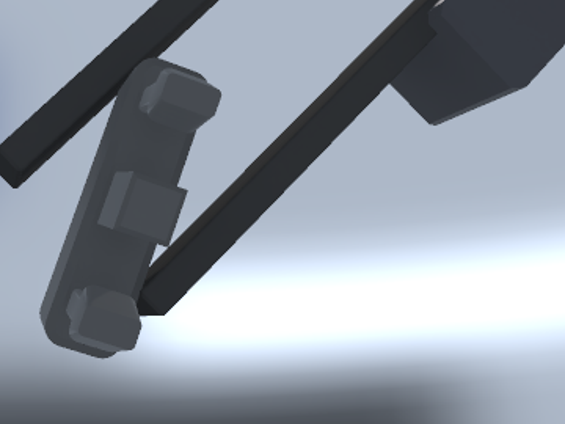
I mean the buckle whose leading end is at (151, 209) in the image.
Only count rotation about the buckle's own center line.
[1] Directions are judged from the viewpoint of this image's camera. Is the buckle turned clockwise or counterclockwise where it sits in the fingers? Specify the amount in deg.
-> Counterclockwise, 27 degrees
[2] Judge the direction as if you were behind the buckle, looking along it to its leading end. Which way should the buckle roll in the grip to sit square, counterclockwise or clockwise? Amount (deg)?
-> Counterclockwise, 27 degrees
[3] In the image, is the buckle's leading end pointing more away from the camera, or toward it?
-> Toward
